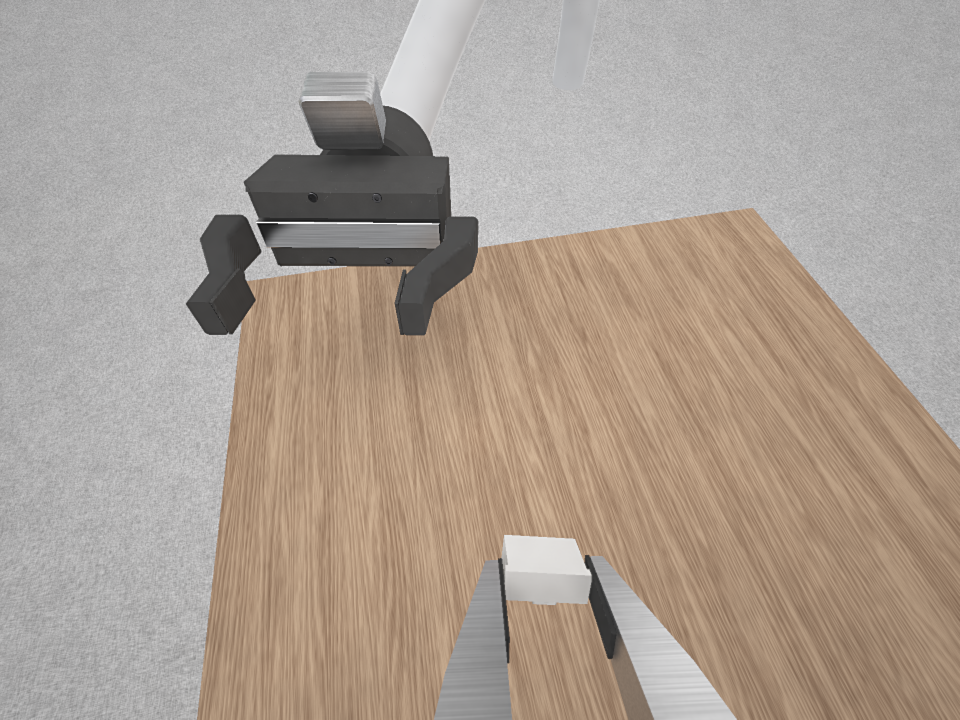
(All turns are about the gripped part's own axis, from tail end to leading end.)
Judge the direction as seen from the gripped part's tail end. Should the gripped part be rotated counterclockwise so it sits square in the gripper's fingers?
Yes
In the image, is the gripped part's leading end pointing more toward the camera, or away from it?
Away
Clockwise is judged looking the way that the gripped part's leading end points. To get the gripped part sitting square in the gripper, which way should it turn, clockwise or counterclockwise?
Counterclockwise
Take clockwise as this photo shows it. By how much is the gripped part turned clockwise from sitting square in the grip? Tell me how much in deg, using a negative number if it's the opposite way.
6
